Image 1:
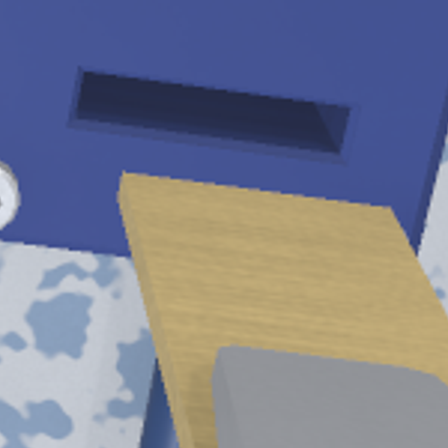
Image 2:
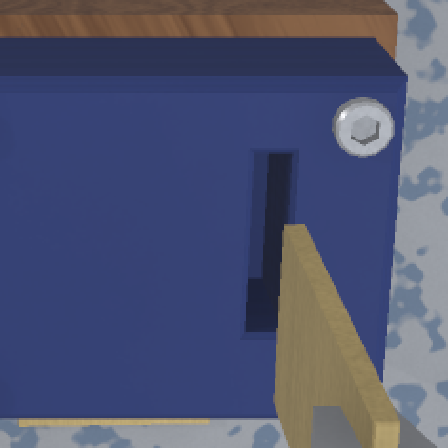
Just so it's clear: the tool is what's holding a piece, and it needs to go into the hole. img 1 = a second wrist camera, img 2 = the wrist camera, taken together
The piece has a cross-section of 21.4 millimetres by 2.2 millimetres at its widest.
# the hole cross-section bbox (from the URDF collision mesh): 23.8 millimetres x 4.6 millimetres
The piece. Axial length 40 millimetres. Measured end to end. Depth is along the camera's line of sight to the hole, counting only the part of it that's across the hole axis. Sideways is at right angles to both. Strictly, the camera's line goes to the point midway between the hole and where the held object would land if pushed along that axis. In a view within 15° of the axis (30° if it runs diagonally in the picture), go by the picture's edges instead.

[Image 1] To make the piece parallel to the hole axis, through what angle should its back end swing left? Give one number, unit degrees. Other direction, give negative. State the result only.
0

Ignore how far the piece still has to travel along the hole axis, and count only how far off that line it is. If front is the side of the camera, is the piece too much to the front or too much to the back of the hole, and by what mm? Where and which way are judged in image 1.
Too much to the front, 0.8 mm.

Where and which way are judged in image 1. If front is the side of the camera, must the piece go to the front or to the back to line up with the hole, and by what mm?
To the back, 0.8 mm.

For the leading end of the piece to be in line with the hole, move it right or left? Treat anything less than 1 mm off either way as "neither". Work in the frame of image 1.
neither

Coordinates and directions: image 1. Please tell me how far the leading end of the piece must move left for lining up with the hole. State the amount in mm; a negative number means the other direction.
0.5
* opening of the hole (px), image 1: [214, 116]
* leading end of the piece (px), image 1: [253, 201]
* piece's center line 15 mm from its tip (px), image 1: [292, 300]
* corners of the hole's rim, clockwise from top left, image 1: [84, 74], [352, 110], [341, 157], [75, 121]
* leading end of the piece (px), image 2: [288, 314]
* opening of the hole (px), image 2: [269, 246]
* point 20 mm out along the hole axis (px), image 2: [300, 324]
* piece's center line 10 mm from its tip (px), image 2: [306, 359]
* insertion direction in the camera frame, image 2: [0.00, -0.28, 0.96]
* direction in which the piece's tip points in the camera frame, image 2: [0.00, -0.29, 0.96]
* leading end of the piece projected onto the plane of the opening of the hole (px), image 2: [261, 246]
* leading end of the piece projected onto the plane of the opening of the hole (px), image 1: [216, 107]
